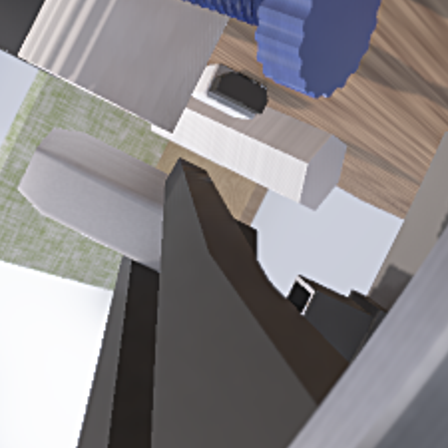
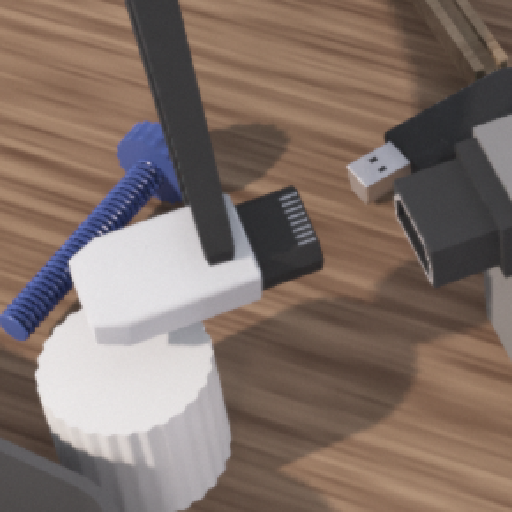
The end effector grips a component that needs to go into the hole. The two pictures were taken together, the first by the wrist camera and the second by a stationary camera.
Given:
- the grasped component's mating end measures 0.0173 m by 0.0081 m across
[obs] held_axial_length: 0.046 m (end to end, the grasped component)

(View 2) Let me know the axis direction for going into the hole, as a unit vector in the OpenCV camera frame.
[0.91, -0.31, 0.26]

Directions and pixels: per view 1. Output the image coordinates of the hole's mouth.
(295, 303)

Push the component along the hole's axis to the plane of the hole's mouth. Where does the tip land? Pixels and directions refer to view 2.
(385, 196)

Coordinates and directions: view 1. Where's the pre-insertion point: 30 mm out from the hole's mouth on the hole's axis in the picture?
(172, 245)

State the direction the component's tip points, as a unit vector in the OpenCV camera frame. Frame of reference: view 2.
[0.91, -0.31, 0.27]

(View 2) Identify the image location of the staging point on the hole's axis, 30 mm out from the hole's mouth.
(266, 286)

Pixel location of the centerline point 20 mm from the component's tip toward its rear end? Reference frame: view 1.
(157, 218)

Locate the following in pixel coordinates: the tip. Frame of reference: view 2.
(308, 223)

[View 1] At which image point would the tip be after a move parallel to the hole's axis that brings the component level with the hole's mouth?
(320, 296)

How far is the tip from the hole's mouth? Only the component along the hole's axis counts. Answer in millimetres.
16.5 mm

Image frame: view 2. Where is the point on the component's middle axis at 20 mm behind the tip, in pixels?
(212, 257)

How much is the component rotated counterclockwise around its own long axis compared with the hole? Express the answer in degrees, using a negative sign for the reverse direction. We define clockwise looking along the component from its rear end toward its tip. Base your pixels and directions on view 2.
-16

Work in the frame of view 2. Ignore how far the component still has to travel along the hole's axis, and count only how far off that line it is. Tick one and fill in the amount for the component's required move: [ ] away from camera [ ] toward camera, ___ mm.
Toward camera, 13.7 mm

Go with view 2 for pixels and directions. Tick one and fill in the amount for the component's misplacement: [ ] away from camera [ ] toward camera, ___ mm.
Away from camera, 13.7 mm

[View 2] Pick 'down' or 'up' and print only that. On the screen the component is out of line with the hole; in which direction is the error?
up

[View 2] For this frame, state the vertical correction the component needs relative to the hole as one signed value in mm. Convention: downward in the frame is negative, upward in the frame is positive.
-8.8 mm

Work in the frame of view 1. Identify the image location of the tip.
(248, 262)

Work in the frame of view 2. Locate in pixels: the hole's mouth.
(412, 234)
